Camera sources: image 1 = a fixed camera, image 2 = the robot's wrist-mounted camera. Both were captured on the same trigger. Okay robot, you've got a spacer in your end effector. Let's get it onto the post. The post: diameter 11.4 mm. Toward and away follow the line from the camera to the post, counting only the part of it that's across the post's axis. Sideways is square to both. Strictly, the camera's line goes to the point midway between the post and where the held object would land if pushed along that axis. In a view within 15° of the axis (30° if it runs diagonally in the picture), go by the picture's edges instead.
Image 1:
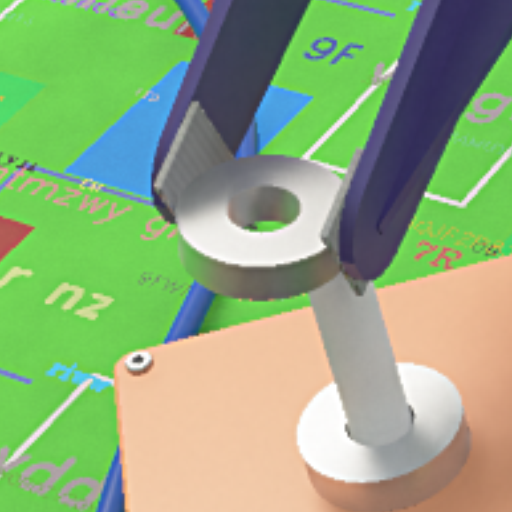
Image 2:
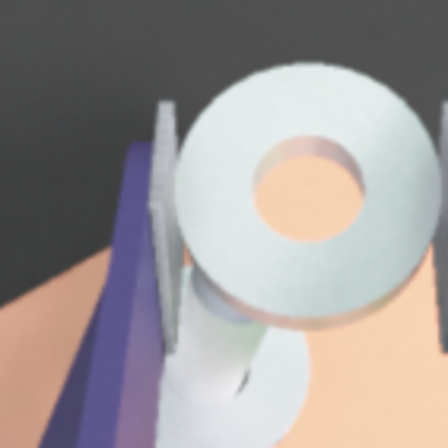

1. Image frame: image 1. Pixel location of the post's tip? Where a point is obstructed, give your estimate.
(327, 243)
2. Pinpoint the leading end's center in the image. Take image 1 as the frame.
(266, 244)
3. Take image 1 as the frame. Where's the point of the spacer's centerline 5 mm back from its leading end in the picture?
(264, 221)
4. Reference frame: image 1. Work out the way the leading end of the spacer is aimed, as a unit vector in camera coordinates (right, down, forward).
[0.07, 0.86, 0.51]
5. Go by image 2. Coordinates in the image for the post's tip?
(241, 272)
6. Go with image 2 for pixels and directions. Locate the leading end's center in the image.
(308, 207)
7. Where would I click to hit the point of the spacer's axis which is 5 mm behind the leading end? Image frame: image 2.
(308, 194)
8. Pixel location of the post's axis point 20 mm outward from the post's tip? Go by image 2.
(265, 210)
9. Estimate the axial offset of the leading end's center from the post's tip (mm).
4.2
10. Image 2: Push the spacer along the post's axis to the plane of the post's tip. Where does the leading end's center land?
(302, 220)
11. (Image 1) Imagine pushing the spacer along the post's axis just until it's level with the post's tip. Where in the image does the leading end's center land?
(272, 264)
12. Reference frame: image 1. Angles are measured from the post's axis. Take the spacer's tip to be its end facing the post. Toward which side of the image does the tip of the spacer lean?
Left
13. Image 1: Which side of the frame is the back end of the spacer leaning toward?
Right
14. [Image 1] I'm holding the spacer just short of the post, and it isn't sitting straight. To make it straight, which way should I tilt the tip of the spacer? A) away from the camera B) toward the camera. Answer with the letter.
B
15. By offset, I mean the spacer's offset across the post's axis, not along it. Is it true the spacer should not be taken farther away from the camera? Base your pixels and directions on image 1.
No
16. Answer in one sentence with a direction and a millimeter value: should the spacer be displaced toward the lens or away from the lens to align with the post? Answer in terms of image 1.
It should be displaced 1.0 mm away from the lens.
